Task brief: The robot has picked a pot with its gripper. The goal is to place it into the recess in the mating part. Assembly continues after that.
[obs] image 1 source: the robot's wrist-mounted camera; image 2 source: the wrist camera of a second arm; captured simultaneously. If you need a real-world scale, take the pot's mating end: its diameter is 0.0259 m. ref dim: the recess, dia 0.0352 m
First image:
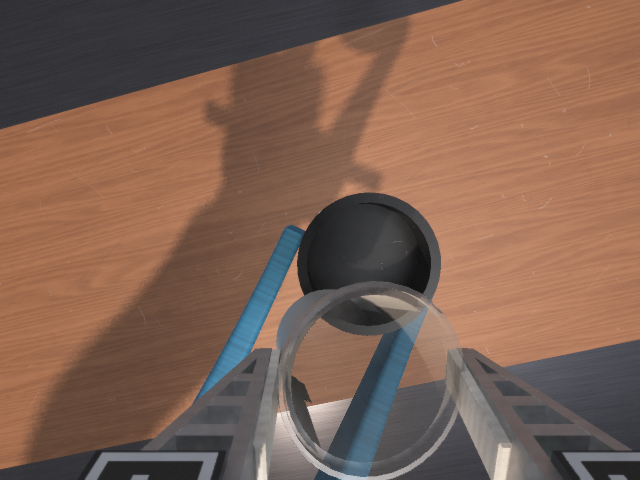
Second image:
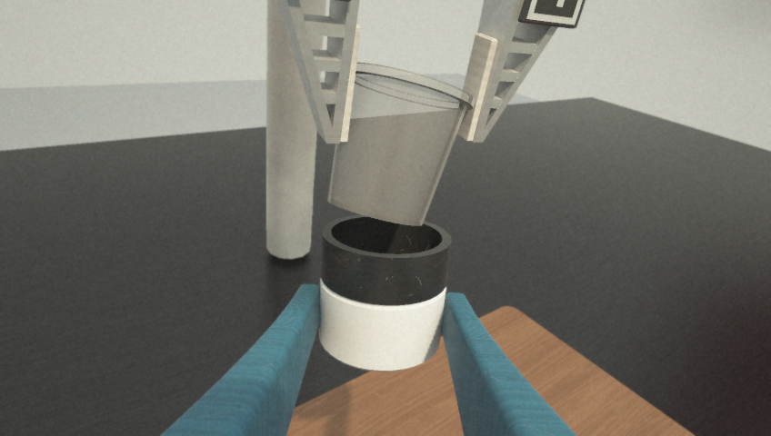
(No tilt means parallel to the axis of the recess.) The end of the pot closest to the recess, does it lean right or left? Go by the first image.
It leans left.
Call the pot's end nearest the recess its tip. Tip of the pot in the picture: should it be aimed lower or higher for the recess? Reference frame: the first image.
higher
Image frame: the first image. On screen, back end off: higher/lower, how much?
Higher, 4°
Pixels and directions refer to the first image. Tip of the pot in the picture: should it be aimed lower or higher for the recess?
higher
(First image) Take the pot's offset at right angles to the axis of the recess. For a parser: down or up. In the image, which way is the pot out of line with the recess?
down
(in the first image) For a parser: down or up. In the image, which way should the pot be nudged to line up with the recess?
up
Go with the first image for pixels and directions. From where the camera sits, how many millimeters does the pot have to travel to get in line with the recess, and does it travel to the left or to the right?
12.4 mm, to the right
